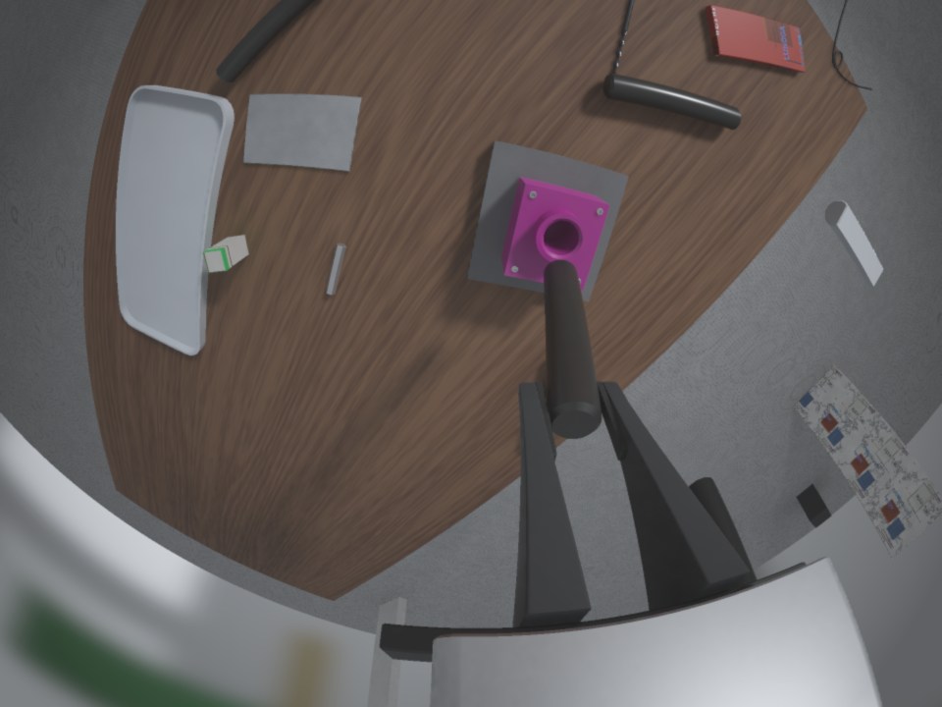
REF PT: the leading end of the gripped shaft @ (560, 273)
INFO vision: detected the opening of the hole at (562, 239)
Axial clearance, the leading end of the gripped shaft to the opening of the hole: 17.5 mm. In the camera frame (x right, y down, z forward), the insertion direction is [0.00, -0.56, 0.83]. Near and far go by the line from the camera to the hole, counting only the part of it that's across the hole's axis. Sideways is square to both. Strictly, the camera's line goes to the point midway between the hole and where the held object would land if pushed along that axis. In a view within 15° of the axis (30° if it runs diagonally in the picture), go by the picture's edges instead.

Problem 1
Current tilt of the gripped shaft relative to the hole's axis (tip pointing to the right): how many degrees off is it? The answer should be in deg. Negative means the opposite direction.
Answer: +10

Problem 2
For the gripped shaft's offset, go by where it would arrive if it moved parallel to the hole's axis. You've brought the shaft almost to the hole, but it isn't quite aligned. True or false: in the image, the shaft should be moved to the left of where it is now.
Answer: False

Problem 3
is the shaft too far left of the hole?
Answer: yes

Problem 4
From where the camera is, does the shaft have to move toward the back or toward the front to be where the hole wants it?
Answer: front

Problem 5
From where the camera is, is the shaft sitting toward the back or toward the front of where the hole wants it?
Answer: back
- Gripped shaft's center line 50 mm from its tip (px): (566, 325)
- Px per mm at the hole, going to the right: 1.7
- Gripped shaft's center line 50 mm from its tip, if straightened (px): (582, 316)
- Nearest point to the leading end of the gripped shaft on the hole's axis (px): (568, 248)
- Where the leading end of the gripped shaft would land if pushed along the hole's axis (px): (554, 262)
